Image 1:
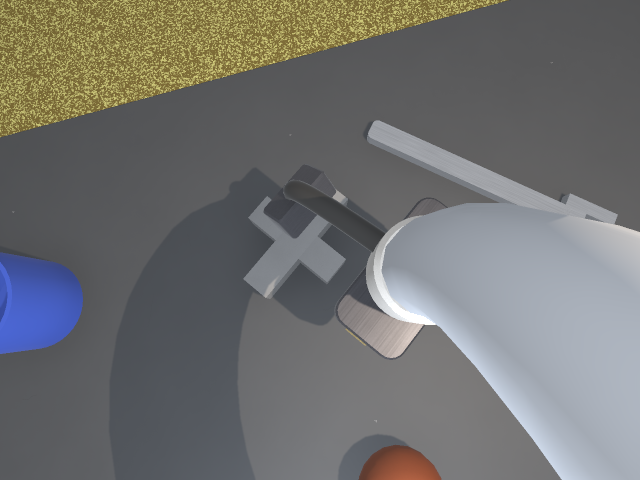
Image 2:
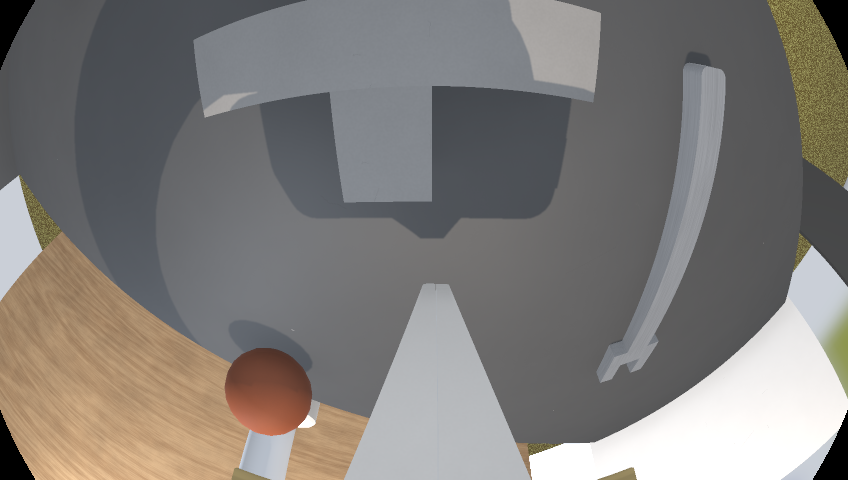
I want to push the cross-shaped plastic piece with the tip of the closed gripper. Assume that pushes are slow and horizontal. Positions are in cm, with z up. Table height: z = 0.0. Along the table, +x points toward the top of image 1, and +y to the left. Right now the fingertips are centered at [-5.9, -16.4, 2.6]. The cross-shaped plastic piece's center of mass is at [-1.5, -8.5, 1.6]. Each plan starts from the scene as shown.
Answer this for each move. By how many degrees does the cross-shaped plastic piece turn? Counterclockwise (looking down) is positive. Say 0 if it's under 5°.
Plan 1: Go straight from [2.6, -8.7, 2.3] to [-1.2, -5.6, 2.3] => 33
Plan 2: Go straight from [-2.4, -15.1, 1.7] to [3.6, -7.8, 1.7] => 47
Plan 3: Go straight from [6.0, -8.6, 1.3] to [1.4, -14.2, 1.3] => -34
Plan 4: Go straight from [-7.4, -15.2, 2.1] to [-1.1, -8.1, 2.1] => 0
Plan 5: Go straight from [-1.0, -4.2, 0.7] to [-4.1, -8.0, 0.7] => 24
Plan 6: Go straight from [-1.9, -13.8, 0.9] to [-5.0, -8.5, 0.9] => -47
